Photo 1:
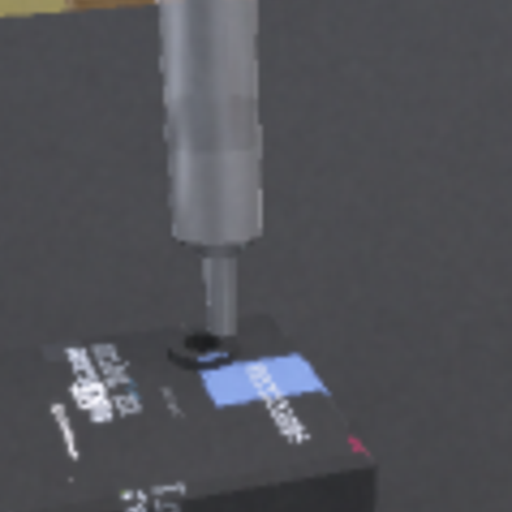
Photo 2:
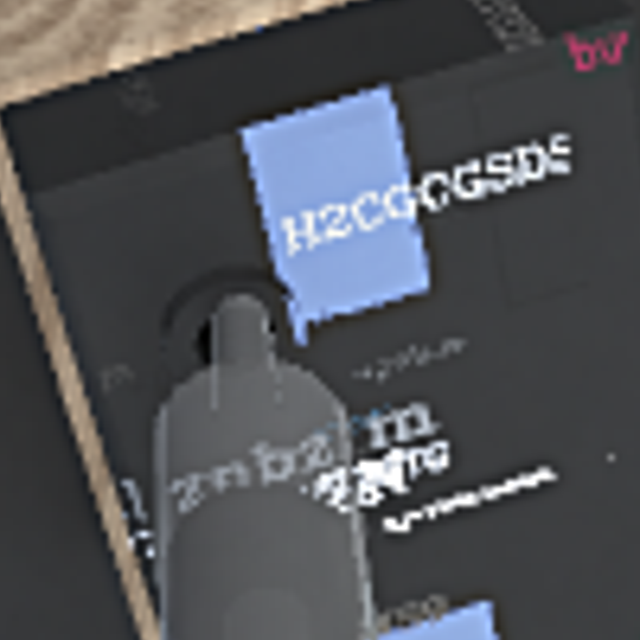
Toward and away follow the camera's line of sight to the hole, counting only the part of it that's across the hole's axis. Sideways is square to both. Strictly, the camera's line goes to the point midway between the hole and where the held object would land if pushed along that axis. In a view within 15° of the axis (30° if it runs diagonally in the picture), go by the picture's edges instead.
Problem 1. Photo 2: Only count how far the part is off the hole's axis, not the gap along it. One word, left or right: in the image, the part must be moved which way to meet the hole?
left
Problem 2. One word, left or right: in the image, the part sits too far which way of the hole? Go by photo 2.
right
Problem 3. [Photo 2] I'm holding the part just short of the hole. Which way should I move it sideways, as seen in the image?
Left.
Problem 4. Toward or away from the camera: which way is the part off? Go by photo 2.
Toward the camera
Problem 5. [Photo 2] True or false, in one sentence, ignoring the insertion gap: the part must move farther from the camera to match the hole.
True, it must move farther from the camera.
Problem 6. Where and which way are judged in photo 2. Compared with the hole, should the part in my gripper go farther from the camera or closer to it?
It should go farther from the camera.
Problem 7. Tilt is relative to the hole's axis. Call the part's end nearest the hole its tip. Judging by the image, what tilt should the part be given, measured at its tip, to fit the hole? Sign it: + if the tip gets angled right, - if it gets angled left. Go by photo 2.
-10°
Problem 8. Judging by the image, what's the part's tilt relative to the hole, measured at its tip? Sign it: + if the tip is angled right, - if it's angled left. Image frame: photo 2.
10°
